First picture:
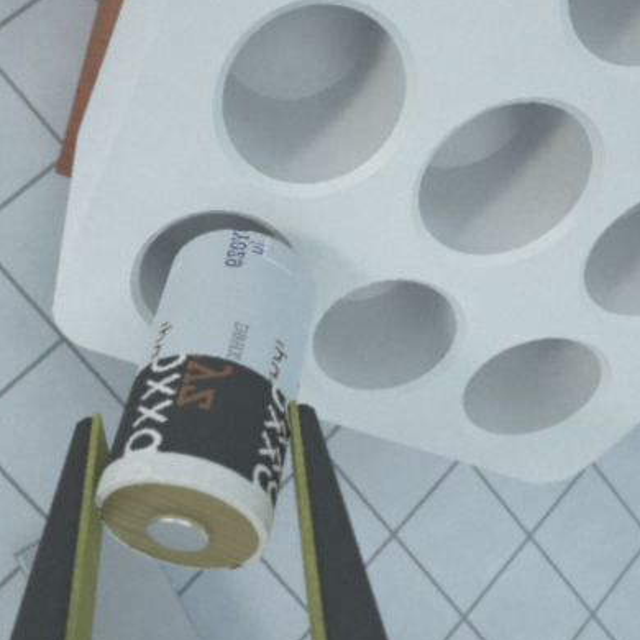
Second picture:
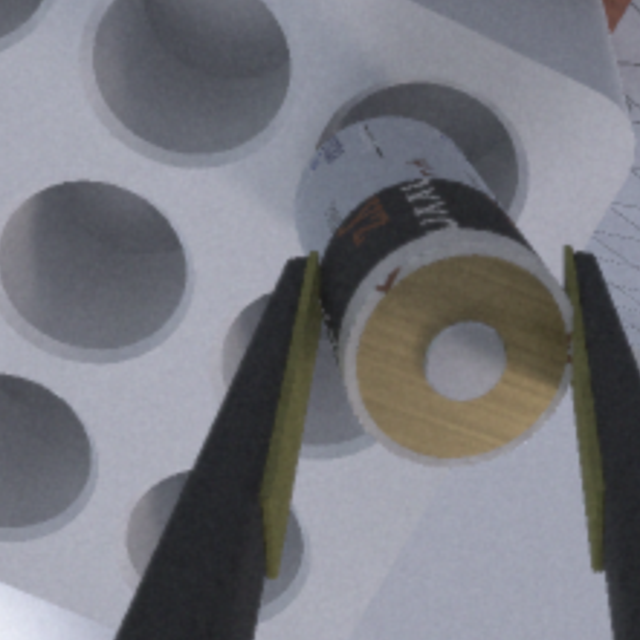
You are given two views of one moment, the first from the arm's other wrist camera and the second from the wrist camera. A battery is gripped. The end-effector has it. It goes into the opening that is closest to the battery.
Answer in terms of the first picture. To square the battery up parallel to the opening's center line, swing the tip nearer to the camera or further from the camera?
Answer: Further
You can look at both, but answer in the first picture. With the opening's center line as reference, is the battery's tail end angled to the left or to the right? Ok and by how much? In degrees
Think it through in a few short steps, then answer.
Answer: Tip at (243, 286)
50 mm back along its center line: (179, 529)
If it were straight, that would be at (264, 510)
The difference has a component of 87.1 px to the left
At about 7.09 px/mm, that's 87.1 / 7.09 = 12.3 mm
Its tail end leans asin(12.3 / 50) = 14° that way, so its tip points to the right
=> 14 degrees left
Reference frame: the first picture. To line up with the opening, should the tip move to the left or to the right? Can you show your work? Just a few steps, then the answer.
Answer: Tip at (243, 286), opening at (215, 285)
Gap along the axis ≈ 3.9 mm
Pushed straight in, it lands at (242, 273)
Its miss has a component of 27.1 px to the right
Scale that way ≈ 5.54 px/mm
Offset = 27.1 / 5.54 = 4.9 mm
=> Left
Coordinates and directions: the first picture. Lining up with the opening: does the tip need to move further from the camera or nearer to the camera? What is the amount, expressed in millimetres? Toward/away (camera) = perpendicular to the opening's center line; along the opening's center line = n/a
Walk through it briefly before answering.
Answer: The first picture: tip at (243, 286), opening at (215, 285)
The second picture: tip at (385, 204), opening at (420, 177)
Let g be the gap along the axis, d the offset away from the first picture's camera, and s the offset to the right in the first picture
s ≈ 4.9 mm
In the first picture it looks 0.5 mm out along the axis: 0.6 g + 0.8 d - 0.02 s = 0.5
In the second picture it looks 4.3 mm out along the axis: 0.43 g - 0.89 d + 0.13 s = 4.3
Solving: g = 3.9 mm, d = -2.2 mm
=> 2.2 mm further
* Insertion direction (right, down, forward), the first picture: [-0.02, -0.75, 0.66]
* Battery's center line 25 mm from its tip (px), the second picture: (419, 270)
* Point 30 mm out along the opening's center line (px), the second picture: (408, 281)
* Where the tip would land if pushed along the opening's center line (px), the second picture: (387, 192)
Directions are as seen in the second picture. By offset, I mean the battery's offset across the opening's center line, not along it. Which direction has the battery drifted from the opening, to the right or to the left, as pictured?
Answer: It has drifted to the left.
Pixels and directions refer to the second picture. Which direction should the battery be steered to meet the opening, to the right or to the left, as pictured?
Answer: It should be steered to the right.
